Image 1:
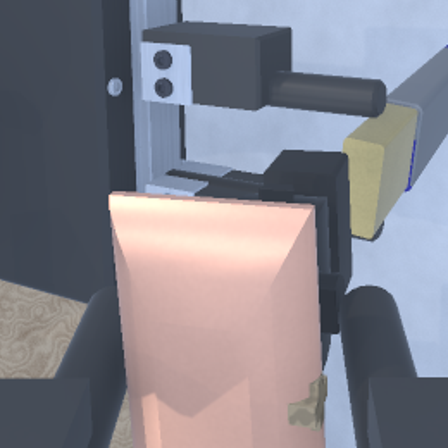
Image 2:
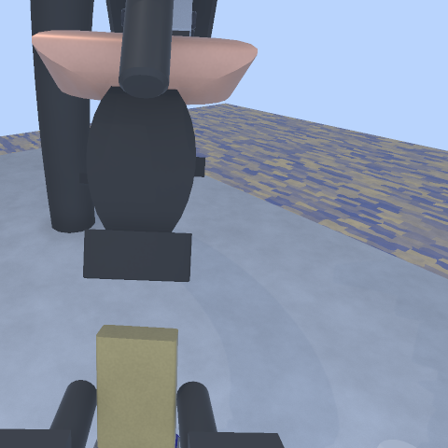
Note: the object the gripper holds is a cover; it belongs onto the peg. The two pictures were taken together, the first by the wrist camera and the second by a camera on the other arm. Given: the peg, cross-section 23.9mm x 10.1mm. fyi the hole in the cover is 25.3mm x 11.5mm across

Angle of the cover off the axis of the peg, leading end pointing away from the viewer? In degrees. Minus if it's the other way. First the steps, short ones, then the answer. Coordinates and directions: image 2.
If it were straight, the cover would be seen about 76° from end-on
It's seen about 83° from end-on
Its tail end leans 83 - 76 = 7° away from the viewer, so its leading end points toward the viewer
Answer: -7
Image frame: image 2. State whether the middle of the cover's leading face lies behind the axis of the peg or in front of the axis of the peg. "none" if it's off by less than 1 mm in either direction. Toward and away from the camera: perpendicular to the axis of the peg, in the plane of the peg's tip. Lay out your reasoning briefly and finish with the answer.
Image 2: leading end at (136, 276), peg at (138, 332)
Image 1: leading end at (317, 213), peg at (358, 188)
Let g be the gap along the axis, d the offset away from image 2's camera, and s the offset to the right in image 2
s ≈ -0.4 mm
In image 2 it looks 15.4 mm out along the axis: 0.93 g + 0.37 d = 15.4
In image 1 it looks -3.1 mm across the axis (right is positive): 0.76 d + 0.64 s = -3.1
Solving: g = 18.0 mm, d = -3.7 mm
Answer: In front
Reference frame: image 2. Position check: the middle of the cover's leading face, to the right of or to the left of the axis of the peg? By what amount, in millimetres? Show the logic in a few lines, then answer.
Leading end at (136, 276), peg at (138, 332)
Gap along the axis ≈ 18.2 mm
Pushed straight on, it lands at (136, 337)
Its miss has a component of 1.3 px to the left
Scale that way ≈ 3.37 px/mm
Offset = 1.3 / 3.37 = 0.4 mm
Answer: 0.4 mm left
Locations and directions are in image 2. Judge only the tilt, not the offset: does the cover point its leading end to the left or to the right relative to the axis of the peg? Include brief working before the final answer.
Leading end at (136, 276)
30 mm back along its center line: (141, 170)
If it were straight, that would be at (137, 169)
The difference has a component of 3.8 px to the right
At about 3.61 px/mm, that's 3.8 / 3.61 = 1.1 mm
Its tail end leans asin(1.1 / 30) = 2° that way, so its leading end points to the left
Answer: Left
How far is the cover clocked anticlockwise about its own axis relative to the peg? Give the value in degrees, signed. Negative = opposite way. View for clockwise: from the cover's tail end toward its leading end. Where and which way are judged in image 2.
8
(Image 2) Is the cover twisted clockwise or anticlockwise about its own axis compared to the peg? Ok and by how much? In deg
8° anticlockwise
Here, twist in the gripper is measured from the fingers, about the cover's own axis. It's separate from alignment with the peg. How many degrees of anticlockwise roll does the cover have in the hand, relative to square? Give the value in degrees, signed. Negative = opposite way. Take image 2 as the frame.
3
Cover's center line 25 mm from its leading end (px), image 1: (285, 268)
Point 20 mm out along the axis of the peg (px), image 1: (330, 219)
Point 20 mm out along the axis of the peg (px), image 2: (138, 267)
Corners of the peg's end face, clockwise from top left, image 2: (103, 324), (178, 328), (176, 341), (94, 336)
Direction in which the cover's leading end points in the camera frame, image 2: [-0.04, 1.00, 0.04]
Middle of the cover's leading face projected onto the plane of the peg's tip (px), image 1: (343, 185)
